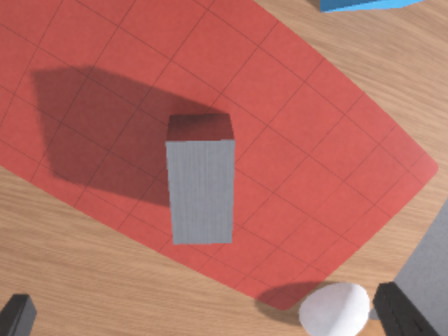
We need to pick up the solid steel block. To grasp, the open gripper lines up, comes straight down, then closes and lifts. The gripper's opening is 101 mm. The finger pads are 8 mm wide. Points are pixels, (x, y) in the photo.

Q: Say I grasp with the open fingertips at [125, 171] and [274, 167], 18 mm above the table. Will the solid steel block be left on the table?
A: No
